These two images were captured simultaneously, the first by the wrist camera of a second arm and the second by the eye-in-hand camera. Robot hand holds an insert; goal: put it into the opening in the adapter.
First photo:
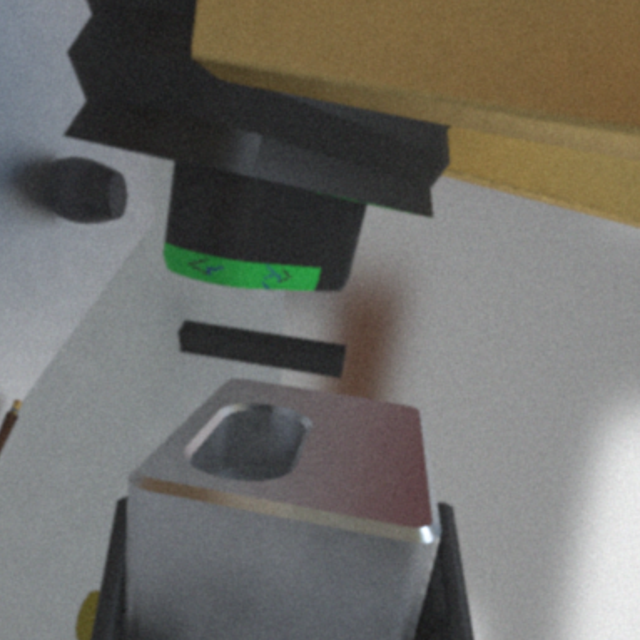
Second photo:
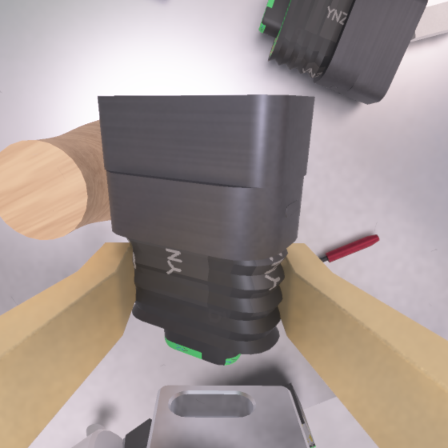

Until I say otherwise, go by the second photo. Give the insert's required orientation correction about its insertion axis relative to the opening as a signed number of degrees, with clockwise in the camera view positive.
-31.0°
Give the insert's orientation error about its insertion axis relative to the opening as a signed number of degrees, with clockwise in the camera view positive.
31.0°
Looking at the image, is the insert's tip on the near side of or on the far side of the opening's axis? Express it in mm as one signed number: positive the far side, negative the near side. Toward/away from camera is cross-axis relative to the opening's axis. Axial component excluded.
0.6
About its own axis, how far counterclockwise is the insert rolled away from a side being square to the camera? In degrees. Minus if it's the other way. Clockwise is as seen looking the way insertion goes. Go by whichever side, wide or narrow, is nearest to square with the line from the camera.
-31.5
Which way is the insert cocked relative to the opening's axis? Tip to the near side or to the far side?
far side
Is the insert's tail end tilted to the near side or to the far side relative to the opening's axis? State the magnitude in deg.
near side, 5.1°
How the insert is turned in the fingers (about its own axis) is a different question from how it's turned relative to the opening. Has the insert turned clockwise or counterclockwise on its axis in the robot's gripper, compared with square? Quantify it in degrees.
clockwise, 31.0°
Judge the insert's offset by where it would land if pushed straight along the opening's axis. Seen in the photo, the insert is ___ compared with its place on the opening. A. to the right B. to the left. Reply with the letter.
B
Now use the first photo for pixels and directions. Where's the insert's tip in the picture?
(261, 279)
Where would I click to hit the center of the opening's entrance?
(254, 436)
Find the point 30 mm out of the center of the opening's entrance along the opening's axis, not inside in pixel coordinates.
(276, 232)
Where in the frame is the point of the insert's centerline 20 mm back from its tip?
(293, 111)
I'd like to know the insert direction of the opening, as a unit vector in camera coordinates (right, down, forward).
[-0.11, 0.91, 0.40]
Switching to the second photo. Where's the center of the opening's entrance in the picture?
(212, 403)
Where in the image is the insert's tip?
(201, 347)
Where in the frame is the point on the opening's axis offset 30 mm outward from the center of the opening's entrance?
(213, 334)
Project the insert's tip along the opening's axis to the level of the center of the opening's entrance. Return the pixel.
(201, 402)
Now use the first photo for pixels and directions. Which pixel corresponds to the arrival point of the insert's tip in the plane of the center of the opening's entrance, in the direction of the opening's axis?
(244, 444)
